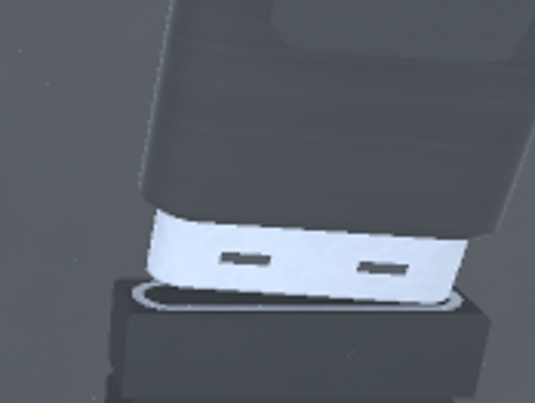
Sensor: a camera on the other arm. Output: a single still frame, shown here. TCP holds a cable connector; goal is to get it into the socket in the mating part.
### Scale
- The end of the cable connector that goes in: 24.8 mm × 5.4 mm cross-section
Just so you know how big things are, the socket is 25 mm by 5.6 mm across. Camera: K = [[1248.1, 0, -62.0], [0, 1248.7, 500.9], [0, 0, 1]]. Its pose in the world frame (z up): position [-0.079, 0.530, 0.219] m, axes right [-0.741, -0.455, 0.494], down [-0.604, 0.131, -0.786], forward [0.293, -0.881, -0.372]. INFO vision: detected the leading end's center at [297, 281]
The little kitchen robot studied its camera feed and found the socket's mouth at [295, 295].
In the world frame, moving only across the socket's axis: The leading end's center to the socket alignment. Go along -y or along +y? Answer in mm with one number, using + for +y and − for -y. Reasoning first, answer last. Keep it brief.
Move right ≈ 0.0 mm, along [-0.87, -0.20, 0.46]
Move to the far side ≈ 0.0 mm, along [0.31, -0.93, 0.19]
y: 0.0 × -0.2 + 0.0 × -0.93 = 0.0 mm
So: 0.0
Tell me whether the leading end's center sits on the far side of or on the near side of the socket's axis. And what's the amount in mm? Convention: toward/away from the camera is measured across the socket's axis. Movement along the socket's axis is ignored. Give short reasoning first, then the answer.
Leading end at [297, 281], socket at [295, 295]
Gap along the axis ≈ 1.2 mm
Pushed straight in, it lands at [295, 295]
Its miss has a component of 0.0 px to the near side
Scale that way ≈ 3.94 px/mm
Offset = 0.0 / 3.94 = 0.0 mm
So: 0.0 mm
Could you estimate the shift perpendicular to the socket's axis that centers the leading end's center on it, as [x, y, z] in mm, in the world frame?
[0.0, 0.0, 0.0]
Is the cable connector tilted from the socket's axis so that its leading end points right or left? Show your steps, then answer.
Leading end at [297, 281]
10 mm back along its center line: [328, 163]
If it were straight, that would be at [314, 157]
The difference has a component of 14.7 px right
At about 13.46 px/mm, that's 14.7 / 13.46 = 1.1 mm
Its rear end leans asin(1.1 / 10) = 6° that way, so its leading end points left
So: Left
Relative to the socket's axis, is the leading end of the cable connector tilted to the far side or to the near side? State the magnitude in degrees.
Far side, 7°
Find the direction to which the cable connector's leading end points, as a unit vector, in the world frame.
[-0.25, -0.39, -0.89]
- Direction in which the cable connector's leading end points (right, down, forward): [-0.07, 0.80, 0.60]
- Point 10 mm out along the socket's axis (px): [313, 172]
